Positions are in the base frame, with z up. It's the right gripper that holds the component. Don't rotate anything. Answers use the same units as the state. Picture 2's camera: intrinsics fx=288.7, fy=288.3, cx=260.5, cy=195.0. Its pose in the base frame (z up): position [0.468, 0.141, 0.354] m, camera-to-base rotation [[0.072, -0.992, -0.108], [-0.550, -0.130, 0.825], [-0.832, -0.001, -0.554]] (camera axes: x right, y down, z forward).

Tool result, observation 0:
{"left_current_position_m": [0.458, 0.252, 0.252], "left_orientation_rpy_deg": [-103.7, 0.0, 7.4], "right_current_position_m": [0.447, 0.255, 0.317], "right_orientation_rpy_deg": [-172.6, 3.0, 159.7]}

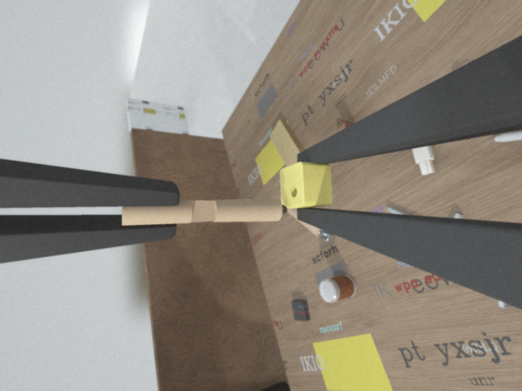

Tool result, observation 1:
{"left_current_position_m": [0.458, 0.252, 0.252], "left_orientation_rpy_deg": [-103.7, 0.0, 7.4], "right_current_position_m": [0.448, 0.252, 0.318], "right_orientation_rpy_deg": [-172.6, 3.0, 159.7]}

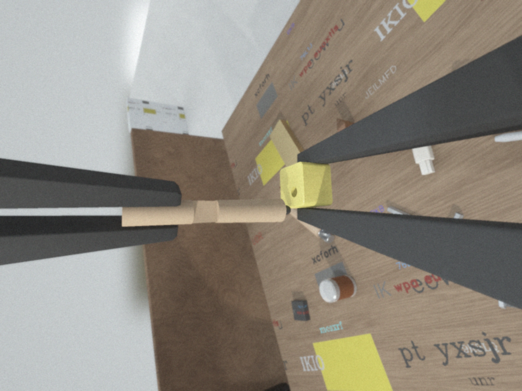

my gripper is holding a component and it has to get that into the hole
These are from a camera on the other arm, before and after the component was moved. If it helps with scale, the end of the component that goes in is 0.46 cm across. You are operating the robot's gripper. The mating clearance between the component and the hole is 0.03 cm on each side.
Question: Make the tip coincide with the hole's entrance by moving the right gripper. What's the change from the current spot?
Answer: [0.009, -0.001, -0.001]

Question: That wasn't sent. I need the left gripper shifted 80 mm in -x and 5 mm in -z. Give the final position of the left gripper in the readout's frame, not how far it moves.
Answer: [0.378, 0.252, 0.247]
